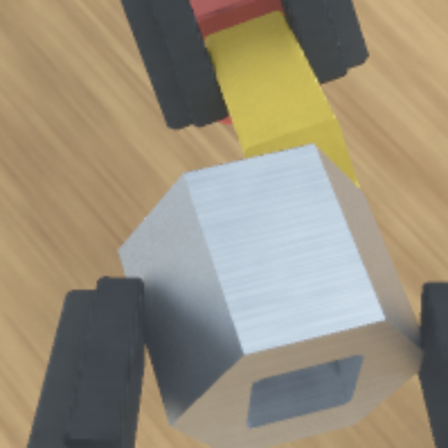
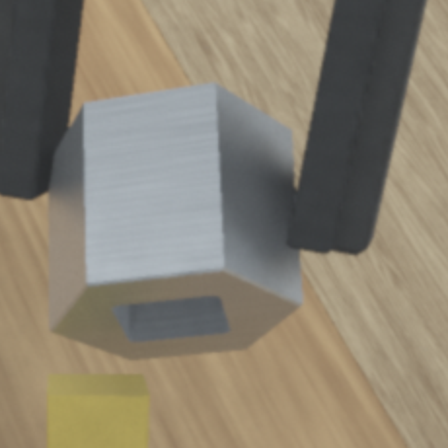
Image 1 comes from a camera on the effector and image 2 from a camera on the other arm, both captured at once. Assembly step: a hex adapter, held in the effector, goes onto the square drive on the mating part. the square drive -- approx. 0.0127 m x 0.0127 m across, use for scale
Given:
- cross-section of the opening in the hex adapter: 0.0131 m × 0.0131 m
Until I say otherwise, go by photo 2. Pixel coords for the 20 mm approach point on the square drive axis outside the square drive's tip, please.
[99, 226]

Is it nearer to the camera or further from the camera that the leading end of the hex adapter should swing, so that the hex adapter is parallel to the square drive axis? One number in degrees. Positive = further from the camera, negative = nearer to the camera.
+31.3

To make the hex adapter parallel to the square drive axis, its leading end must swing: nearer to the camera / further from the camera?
further

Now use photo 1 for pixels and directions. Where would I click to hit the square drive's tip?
[303, 174]

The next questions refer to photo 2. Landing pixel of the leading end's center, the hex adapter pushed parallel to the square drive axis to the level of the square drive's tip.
[170, 387]

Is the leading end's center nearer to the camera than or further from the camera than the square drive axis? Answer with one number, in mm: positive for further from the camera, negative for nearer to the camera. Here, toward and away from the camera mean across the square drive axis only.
-1.1

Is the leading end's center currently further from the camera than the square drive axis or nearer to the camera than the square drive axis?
nearer

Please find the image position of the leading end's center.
[172, 320]

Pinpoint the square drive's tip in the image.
[96, 384]

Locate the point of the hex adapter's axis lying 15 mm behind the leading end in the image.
[168, 210]

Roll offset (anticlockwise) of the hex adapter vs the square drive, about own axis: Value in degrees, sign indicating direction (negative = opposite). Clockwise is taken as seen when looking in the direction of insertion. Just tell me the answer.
-13.9

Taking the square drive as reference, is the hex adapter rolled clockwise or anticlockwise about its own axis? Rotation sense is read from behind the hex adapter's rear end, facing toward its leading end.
clockwise

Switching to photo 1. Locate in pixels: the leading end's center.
[241, 219]

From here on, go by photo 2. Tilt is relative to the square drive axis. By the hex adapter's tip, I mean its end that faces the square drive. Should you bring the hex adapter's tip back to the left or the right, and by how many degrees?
The left, 2.7°

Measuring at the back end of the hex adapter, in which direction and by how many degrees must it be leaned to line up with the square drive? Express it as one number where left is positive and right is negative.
-2.7°

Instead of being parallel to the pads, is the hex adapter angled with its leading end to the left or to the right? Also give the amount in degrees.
right, 17.5 degrees

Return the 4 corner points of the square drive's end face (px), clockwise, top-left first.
[47, 373], [143, 373], [150, 395], [47, 395]

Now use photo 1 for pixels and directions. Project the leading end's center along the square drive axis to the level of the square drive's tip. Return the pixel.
[231, 187]

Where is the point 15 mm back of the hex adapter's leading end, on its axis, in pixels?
[279, 325]

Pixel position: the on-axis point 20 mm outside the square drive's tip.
[335, 251]
